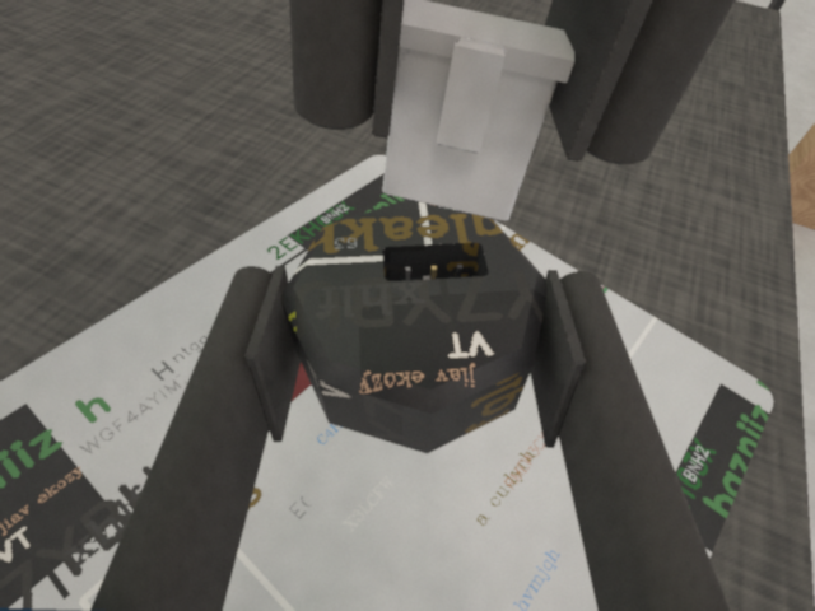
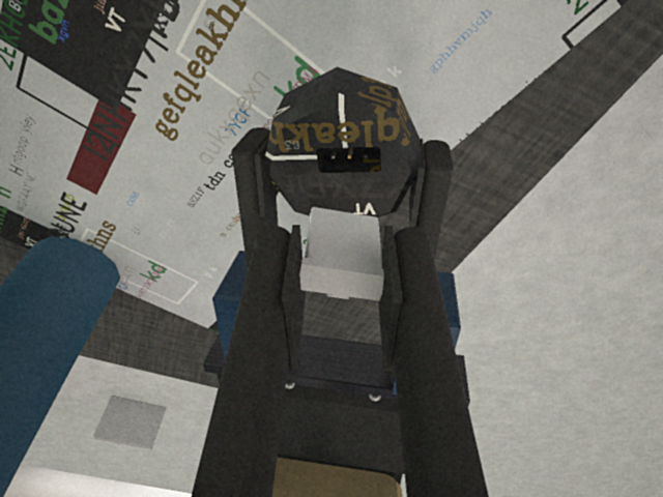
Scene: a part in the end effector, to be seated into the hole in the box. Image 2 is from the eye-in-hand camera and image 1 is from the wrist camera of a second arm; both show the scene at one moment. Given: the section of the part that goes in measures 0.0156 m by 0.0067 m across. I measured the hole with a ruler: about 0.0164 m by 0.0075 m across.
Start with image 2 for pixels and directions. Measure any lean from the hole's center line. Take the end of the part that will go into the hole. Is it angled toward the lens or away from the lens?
Away from the lens
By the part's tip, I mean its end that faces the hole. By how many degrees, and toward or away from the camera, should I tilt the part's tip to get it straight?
4 degrees, toward the camera.
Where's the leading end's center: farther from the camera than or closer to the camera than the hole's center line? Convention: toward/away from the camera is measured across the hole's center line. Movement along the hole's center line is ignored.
farther
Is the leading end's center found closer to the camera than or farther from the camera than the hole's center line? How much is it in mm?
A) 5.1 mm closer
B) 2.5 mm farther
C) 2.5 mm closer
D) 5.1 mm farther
D
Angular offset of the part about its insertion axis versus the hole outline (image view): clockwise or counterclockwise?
clockwise
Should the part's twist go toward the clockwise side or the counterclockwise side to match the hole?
counterclockwise
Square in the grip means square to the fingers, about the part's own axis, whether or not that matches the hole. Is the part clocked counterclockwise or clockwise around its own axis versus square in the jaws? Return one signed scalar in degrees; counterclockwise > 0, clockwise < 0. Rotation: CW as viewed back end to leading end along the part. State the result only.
-11
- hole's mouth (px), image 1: (434,261)
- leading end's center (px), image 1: (448,192)
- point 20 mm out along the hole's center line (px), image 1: (443,154)
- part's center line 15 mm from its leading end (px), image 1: (475,73)
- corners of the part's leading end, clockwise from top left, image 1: (393,164), (511,191), (508,223), (381,194)
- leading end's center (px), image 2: (342,222)
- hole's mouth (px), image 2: (348,160)
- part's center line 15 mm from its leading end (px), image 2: (342,267)
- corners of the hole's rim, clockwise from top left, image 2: (315,148), (380,146), (381,171), (319,173)
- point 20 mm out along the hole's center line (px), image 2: (339,210)
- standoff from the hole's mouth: 18.2 mm
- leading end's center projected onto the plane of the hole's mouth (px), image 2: (350,177)
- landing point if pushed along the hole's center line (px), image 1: (438,286)
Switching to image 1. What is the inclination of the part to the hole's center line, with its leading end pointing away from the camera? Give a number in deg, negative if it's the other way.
-4
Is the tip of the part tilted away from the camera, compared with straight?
No
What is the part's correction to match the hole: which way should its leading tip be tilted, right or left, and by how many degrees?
Right, 6 degrees
